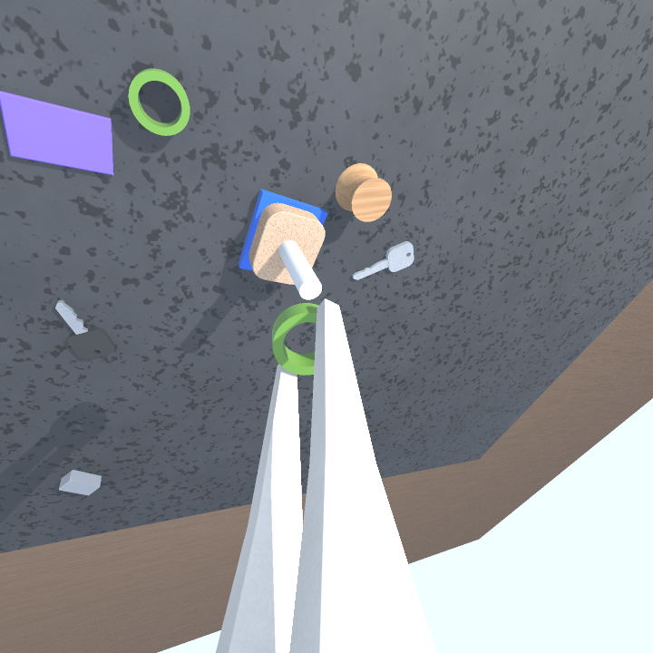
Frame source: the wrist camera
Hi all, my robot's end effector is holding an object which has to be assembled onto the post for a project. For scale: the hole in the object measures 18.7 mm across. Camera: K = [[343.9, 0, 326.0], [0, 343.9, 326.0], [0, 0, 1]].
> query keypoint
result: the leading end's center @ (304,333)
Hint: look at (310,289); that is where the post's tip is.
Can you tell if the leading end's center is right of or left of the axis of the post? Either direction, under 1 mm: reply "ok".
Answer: Left

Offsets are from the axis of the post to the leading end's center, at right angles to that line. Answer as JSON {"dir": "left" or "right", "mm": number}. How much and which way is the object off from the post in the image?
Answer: {"dir": "left", "mm": 11.5}

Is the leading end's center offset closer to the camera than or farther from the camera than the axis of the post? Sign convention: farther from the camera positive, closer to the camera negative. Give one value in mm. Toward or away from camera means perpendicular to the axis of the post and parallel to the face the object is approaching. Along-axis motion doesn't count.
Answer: -20.6

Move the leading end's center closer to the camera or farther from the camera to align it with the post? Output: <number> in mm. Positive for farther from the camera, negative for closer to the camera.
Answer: 20.6

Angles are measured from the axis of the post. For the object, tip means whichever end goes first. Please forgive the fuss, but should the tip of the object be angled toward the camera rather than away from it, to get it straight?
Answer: Yes

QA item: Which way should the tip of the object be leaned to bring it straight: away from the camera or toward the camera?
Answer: The tip should be leaned 19° toward the camera.
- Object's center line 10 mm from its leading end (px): (307,344)
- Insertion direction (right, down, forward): [-0.34, -0.62, 0.71]
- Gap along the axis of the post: 49.1 mm
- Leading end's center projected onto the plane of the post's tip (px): (276,270)
